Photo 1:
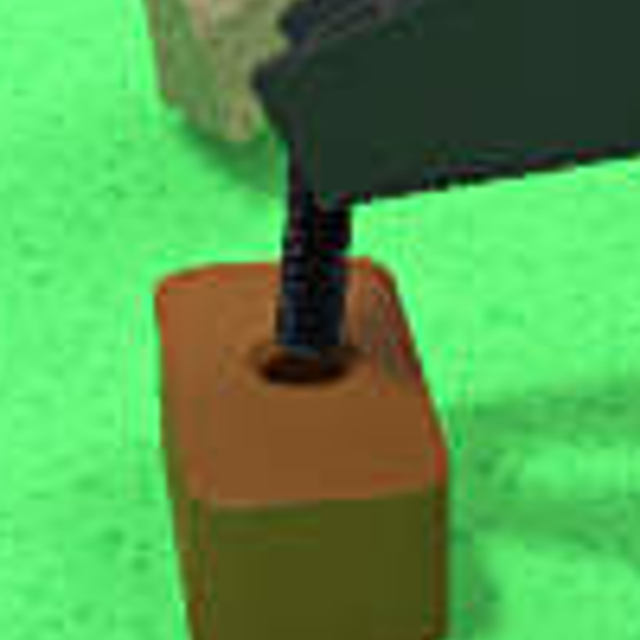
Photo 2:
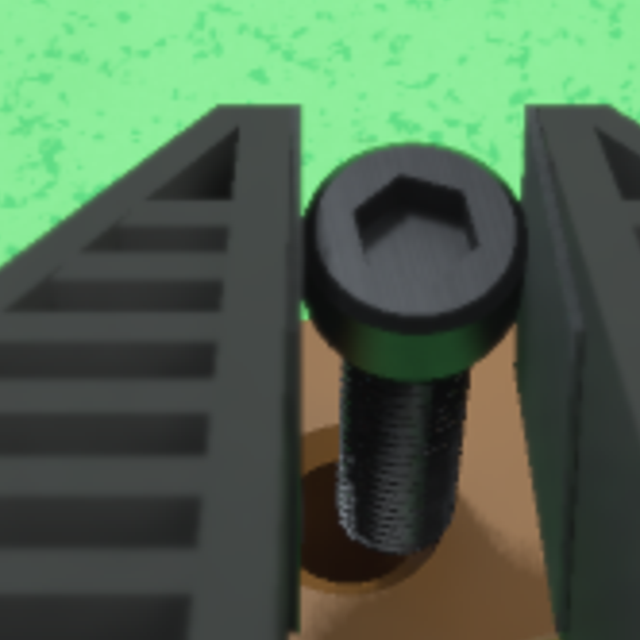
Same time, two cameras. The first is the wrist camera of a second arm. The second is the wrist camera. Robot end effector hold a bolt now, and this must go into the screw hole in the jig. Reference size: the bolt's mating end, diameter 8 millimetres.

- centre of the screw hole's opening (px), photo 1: (303, 358)
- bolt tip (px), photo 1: (308, 341)
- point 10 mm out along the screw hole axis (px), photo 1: (302, 281)
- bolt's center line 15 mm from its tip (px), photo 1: (318, 223)
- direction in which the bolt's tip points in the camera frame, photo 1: [-0.06, 0.91, 0.41]
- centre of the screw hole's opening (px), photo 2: (349, 507)
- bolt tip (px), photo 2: (396, 503)
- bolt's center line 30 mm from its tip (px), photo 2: (412, 270)
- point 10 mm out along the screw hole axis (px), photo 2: (344, 428)
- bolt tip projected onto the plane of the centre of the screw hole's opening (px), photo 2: (396, 506)
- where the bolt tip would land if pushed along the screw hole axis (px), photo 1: (308, 344)

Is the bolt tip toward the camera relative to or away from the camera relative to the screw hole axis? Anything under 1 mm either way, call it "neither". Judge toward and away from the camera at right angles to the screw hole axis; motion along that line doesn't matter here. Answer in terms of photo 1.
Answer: away

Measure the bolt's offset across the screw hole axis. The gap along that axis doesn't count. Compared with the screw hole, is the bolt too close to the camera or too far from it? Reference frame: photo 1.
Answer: Too far

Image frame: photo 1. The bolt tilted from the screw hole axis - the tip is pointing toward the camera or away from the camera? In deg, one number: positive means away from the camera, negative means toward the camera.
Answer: -2

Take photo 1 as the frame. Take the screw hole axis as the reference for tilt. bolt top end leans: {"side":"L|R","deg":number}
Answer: {"side":"R","deg":5}

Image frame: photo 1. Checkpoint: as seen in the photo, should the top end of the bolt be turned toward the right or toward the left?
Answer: left

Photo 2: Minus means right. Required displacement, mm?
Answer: 3 mm

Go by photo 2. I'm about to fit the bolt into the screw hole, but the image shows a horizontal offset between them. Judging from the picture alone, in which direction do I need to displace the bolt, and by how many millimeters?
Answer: Left, 3 mm.
